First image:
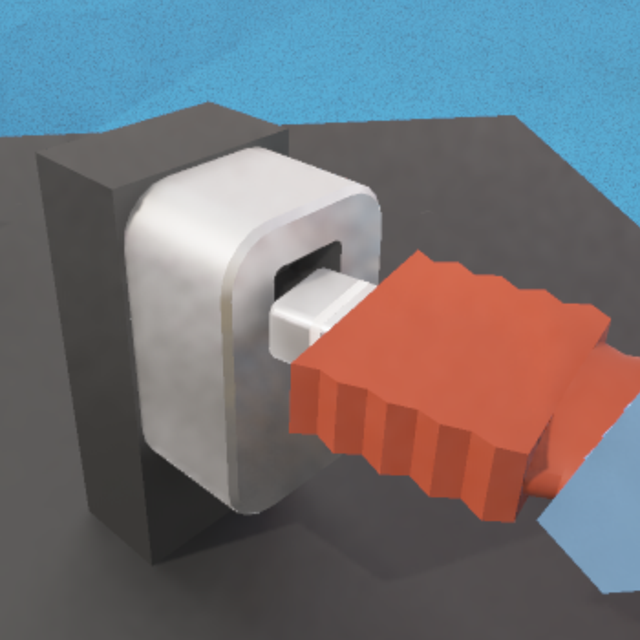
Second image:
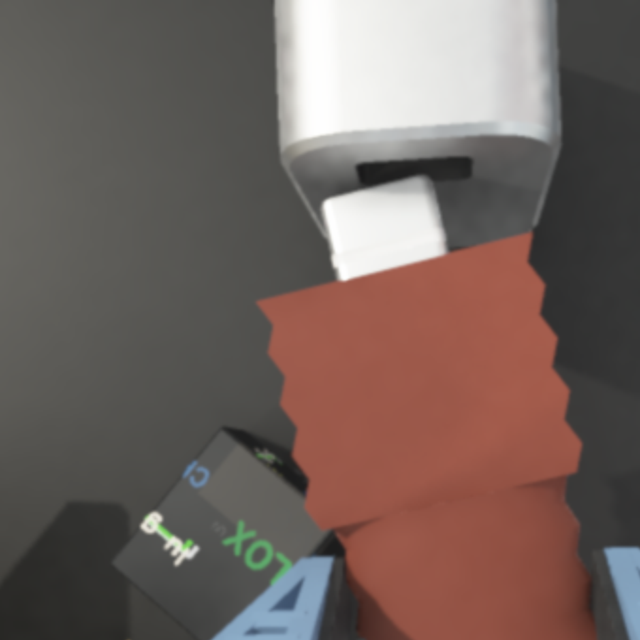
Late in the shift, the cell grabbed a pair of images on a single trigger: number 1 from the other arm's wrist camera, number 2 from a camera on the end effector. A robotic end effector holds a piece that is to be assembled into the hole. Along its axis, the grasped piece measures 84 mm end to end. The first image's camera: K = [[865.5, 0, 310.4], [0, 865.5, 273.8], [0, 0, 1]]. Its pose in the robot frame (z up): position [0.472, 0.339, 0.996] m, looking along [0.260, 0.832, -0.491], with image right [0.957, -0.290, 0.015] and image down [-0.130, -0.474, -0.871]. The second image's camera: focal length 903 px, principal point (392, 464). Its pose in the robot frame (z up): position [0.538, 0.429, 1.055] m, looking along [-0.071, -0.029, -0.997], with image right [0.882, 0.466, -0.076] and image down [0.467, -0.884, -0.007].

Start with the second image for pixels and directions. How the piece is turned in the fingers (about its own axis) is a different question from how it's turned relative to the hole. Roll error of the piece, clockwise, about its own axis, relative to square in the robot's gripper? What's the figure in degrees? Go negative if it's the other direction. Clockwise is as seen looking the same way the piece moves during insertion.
0
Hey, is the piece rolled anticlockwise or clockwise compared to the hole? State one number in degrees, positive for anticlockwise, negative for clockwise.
0
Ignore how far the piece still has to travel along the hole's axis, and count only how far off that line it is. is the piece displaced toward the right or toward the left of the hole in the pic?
toward the left
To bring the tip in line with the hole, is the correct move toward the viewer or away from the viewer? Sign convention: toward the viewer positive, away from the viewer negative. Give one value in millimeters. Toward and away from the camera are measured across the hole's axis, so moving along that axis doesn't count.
3
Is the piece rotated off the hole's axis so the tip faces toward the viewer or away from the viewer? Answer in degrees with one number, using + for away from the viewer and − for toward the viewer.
-1
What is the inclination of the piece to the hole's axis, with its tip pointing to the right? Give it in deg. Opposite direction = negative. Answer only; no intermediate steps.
-11
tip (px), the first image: (296, 310)
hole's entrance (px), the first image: (308, 280)
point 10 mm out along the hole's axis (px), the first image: (352, 301)
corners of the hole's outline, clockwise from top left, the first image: (273, 270), (342, 237), (340, 289), (274, 325)
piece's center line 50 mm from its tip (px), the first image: (586, 419)
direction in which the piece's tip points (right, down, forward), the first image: [-0.85, -0.30, 0.44]
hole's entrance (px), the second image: (414, 171)
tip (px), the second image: (377, 196)
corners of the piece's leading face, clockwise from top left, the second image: (321, 201), (427, 173), (430, 192), (330, 218)
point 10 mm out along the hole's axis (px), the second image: (417, 238)
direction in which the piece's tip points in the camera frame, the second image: [-0.23, -0.97, 0.00]
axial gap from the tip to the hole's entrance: 3 mm
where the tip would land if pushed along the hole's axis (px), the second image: (376, 178)
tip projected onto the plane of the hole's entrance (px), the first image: (284, 304)
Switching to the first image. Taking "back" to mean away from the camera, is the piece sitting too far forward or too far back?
too far forward
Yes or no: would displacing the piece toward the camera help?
No
